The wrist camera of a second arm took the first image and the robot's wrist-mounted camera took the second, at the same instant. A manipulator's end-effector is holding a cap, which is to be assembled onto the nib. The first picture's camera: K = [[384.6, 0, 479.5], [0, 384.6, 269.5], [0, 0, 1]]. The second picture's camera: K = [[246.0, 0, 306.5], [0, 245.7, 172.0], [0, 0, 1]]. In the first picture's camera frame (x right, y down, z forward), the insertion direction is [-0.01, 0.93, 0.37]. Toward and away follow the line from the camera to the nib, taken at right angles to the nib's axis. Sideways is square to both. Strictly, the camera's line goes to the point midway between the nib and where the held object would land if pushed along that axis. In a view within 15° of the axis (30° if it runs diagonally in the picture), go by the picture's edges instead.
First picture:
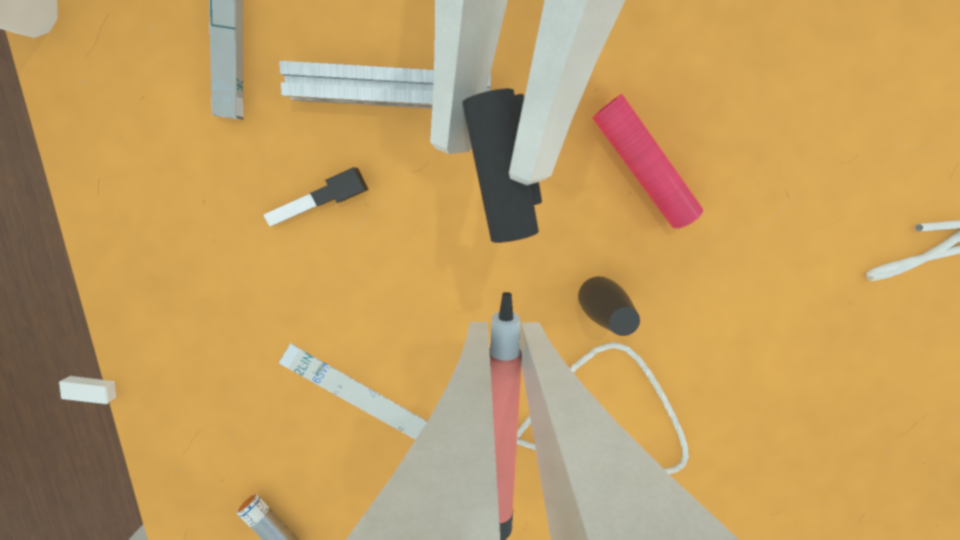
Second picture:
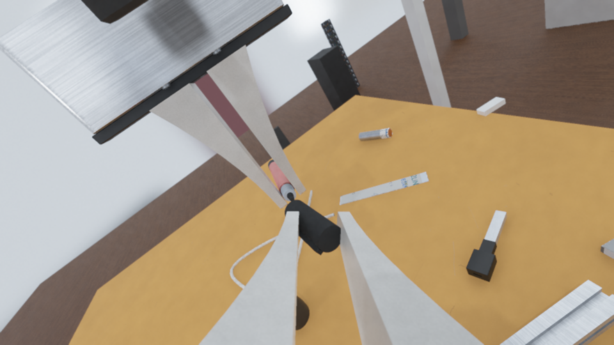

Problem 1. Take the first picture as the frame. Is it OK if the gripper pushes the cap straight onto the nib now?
No. Swing the cap's rear end 13° to the right and 7° toward the viewer, pivoting on its leading end. Shift the cap 1.7 mm to the left and 1.5 mm away from the viewer. Then guide it straight on.
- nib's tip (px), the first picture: (506, 293)
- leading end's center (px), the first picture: (514, 236)
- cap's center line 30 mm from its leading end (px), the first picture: (494, 132)
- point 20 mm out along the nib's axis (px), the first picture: (509, 233)
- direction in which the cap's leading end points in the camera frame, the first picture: [0.21, 0.95, 0.23]
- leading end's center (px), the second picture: (294, 210)
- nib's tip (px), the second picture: (292, 199)
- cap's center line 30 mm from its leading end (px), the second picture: (320, 230)
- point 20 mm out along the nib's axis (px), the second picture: (298, 211)
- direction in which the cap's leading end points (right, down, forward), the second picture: [-0.49, -0.23, 0.84]
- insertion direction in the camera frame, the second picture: [-0.25, -0.25, 0.94]
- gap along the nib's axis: 19.5 mm
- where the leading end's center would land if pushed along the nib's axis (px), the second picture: (289, 199)
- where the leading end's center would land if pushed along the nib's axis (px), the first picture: (512, 296)
